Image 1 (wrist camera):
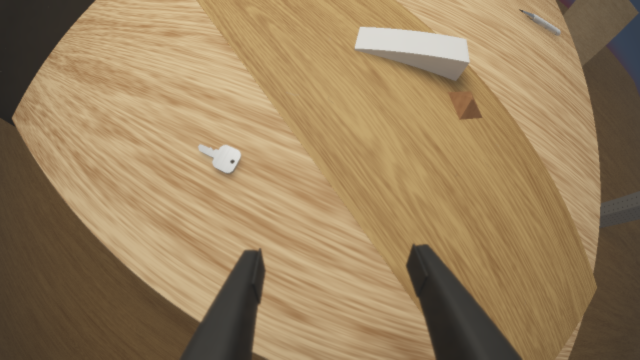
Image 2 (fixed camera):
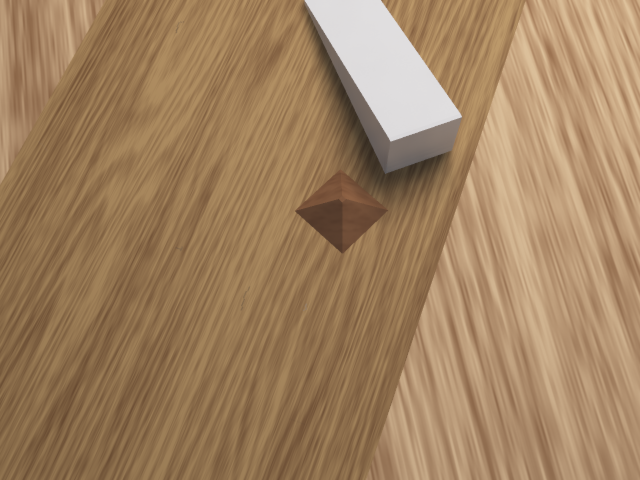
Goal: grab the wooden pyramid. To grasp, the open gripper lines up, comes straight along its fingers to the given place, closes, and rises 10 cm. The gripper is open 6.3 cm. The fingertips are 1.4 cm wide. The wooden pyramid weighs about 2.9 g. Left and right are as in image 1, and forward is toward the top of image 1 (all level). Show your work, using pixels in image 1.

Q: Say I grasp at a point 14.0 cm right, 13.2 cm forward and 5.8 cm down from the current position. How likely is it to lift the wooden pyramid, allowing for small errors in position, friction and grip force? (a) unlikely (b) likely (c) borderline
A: Open fingertips: (449, 92) and (500, 100)
Their height above the table: 2.3 cm
Way in: clear.
Between the pads: nothing. They close 0.8 cm short of it.
Answer: a
